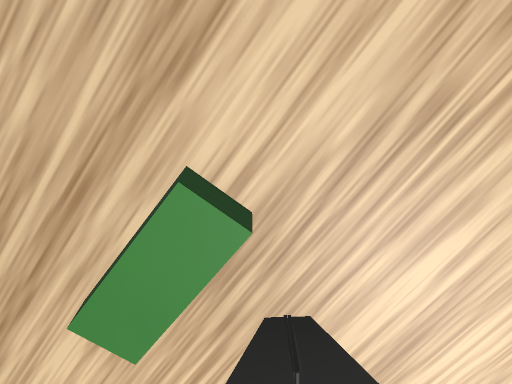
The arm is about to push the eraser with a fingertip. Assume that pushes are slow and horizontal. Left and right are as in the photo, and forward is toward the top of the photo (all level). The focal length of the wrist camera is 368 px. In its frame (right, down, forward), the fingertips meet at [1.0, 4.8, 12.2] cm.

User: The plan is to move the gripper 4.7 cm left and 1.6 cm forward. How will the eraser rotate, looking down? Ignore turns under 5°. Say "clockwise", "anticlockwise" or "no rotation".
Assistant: clockwise

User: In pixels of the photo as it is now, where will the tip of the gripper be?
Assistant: [139, 296]

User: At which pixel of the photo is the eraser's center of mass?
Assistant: [159, 270]

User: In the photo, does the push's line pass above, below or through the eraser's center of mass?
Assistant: Below it

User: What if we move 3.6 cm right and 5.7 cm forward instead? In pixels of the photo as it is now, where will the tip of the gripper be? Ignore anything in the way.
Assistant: [425, 172]
